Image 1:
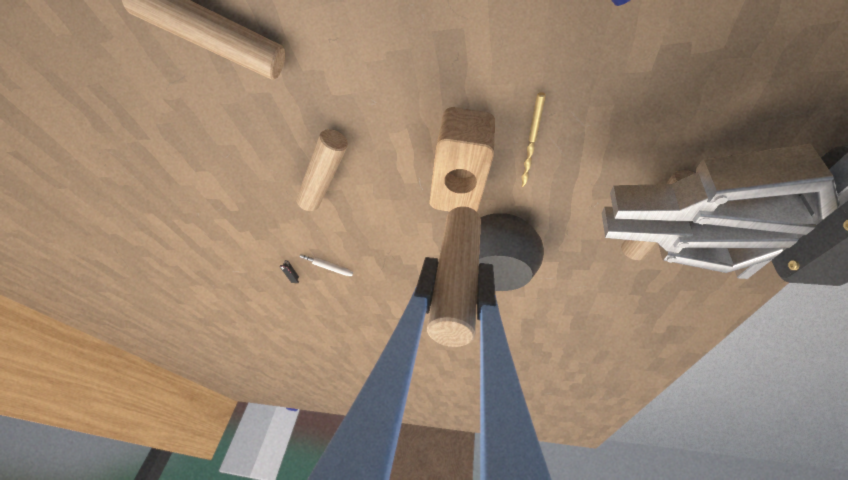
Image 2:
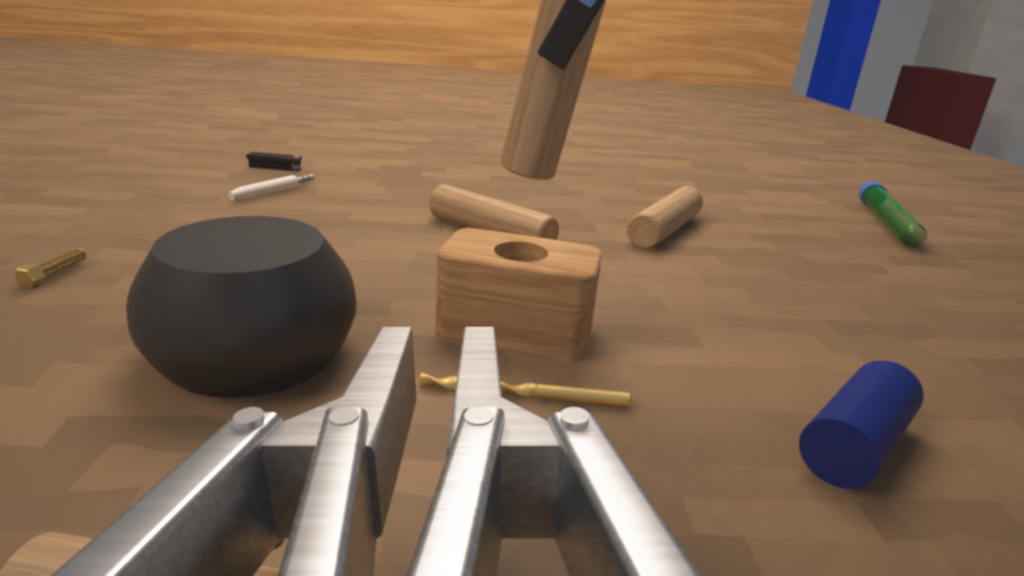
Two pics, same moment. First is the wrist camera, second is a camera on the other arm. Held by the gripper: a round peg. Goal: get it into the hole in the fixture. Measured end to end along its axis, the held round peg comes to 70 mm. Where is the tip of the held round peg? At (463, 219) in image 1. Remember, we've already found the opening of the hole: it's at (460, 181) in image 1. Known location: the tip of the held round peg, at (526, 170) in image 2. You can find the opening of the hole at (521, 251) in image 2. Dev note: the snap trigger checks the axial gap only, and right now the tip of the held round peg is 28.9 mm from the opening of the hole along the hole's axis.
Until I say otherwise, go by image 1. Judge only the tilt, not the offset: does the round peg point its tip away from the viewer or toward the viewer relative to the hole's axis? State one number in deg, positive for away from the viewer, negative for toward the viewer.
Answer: +10
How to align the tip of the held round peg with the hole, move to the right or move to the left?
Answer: Left
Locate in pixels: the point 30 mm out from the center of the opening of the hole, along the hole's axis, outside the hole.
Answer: (455, 220)
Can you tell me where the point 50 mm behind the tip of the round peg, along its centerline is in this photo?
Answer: (455, 292)
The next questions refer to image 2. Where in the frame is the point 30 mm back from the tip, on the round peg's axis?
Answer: (553, 74)
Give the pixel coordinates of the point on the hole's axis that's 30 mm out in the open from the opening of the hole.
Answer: (528, 164)
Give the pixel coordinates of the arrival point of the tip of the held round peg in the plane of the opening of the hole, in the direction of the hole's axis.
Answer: (519, 255)
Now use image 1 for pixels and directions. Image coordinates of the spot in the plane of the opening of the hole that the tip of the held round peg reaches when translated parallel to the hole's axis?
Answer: (467, 182)
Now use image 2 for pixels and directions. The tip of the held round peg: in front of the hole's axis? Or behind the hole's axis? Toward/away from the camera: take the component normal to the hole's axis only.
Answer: In front
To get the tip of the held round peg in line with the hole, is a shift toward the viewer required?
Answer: No
